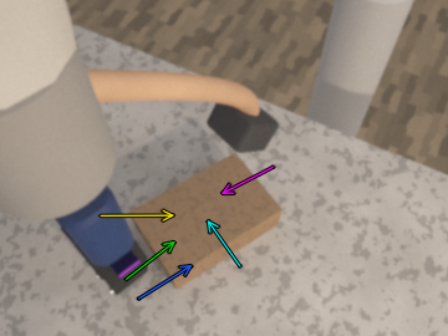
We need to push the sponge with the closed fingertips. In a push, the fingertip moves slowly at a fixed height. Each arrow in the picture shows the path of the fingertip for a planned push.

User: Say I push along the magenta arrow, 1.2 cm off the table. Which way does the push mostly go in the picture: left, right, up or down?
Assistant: left

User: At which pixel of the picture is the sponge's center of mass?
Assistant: (206, 218)

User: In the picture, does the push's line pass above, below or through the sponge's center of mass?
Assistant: Above it

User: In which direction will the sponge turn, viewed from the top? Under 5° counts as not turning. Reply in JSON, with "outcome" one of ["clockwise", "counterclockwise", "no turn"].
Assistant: {"outcome": "counterclockwise"}
